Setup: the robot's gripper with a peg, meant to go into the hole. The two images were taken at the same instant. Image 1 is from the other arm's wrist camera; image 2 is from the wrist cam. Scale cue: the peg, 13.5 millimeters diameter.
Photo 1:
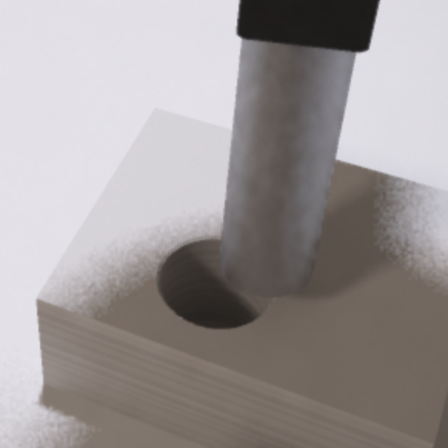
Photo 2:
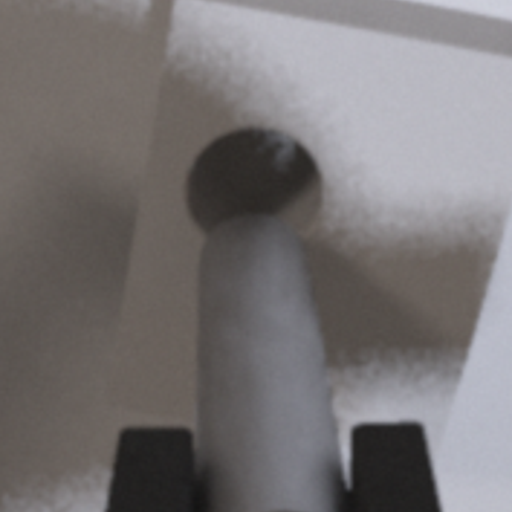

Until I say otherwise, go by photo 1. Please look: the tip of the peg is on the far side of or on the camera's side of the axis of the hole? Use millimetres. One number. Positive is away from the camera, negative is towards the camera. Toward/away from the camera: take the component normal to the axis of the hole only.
0
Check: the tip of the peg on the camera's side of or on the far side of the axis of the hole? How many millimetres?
0 mm
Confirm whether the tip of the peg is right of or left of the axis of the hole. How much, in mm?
right, 7 mm
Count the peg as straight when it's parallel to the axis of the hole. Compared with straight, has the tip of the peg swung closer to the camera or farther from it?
closer
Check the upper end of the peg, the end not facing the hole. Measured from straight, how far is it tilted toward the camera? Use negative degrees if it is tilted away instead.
-2°
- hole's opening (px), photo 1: (216, 280)
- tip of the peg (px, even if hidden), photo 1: (265, 267)
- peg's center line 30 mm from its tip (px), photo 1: (289, 107)
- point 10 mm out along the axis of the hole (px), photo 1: (221, 236)
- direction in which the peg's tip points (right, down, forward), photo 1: [0.03, 0.73, 0.68]
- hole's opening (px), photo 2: (255, 193)
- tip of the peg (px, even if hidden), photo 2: (253, 259)
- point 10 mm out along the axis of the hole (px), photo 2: (255, 225)
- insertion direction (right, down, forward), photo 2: [0.04, -0.28, 0.96]
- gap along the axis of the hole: 5 mm
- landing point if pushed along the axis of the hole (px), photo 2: (253, 242)
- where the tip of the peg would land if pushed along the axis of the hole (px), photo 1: (261, 290)
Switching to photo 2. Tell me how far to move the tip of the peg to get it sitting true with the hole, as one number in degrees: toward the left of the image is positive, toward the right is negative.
-2°
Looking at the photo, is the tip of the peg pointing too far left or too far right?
It's pointing too far left.
